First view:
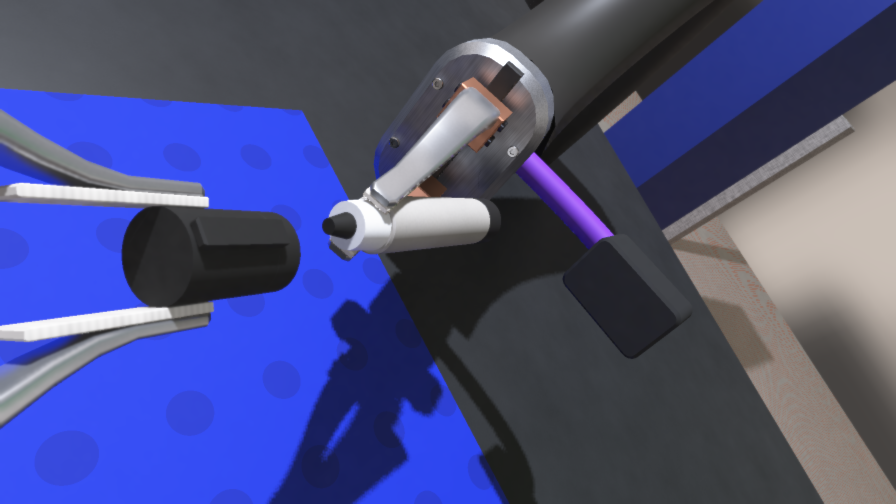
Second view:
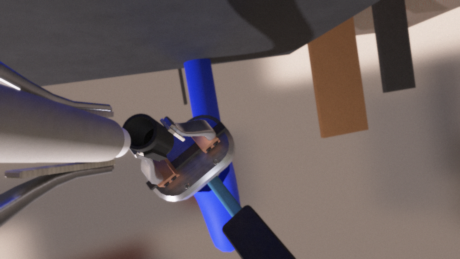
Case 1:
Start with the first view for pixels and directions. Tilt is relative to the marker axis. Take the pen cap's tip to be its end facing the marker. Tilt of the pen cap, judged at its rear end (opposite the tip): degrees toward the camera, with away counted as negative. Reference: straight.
7°

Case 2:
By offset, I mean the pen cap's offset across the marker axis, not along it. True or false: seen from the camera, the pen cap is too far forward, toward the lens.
False

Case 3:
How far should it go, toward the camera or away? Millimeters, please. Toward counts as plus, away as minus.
+4.6 mm

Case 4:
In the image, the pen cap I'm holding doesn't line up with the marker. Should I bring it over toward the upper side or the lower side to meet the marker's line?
upper

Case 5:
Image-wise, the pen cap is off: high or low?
Low

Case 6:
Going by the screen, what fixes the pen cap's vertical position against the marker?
Bring it higher

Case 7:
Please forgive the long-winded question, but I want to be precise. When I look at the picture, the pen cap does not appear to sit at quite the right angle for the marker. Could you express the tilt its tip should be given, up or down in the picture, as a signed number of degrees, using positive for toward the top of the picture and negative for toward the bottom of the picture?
+2°

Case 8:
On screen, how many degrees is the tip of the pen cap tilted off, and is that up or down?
2°, down

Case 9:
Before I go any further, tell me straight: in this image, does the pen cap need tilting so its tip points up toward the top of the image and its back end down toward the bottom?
Yes
